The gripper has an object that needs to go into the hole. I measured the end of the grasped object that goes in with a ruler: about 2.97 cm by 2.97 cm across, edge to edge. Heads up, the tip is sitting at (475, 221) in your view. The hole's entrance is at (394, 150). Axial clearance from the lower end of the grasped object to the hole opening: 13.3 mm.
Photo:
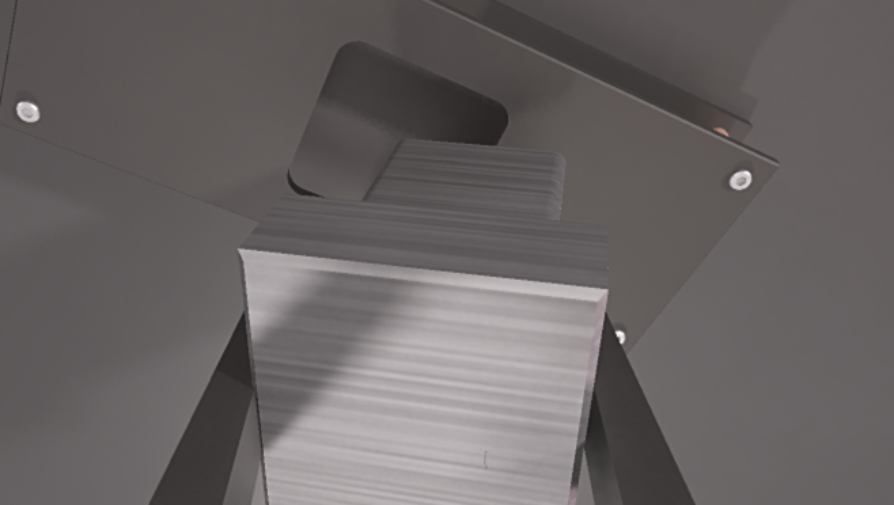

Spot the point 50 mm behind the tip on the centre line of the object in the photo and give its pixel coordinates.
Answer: (423, 385)
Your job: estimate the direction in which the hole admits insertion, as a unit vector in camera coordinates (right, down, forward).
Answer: [0.02, -0.59, 0.81]
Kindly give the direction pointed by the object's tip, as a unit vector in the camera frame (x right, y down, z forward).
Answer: [0.20, -0.49, 0.85]
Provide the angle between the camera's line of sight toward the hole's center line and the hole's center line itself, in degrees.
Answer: 27 degrees
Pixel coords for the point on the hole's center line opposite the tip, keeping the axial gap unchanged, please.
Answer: (392, 184)
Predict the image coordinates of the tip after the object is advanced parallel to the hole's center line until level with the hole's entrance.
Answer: (473, 185)
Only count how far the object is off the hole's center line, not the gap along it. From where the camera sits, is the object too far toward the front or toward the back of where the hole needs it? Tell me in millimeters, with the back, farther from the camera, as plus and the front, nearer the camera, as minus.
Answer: +7.6 mm
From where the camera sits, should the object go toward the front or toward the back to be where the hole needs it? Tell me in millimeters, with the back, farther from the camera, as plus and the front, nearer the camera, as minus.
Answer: -7.6 mm
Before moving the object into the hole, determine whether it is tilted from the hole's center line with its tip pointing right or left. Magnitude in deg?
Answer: right, 10 degrees
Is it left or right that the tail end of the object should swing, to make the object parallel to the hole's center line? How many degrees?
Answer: right, 10 degrees
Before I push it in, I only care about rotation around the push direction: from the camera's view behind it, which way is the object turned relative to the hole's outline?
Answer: Counterclockwise
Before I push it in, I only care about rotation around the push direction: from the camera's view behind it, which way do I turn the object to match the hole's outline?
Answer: Clockwise
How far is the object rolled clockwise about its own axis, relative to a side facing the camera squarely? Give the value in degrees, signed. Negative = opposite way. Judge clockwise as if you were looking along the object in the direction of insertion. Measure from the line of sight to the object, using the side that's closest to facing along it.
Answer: -13
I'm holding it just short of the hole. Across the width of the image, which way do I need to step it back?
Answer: To the left.
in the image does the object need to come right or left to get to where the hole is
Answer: left
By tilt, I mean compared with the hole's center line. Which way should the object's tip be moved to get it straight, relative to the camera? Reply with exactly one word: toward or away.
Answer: toward
